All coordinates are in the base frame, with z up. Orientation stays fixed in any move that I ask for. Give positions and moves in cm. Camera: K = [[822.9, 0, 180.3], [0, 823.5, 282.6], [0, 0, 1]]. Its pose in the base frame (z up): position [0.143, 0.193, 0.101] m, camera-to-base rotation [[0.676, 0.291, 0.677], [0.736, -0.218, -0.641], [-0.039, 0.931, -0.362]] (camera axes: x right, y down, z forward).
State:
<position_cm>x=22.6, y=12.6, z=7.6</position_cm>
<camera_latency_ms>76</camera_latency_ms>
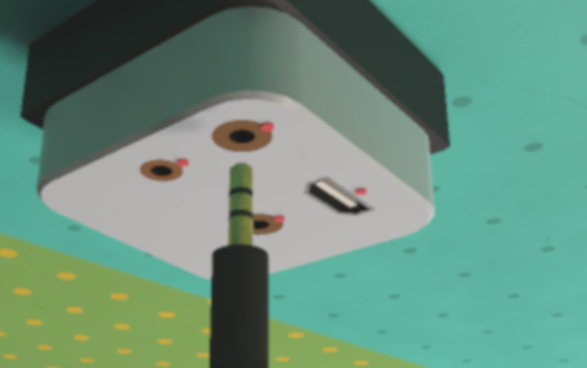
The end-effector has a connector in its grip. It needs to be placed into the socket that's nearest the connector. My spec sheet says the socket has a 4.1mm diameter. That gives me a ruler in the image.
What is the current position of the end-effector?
x=22.6, y=12.6, z=7.6

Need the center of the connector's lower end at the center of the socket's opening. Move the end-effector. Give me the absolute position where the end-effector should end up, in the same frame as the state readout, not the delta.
x=22.9, y=12.4, z=6.9
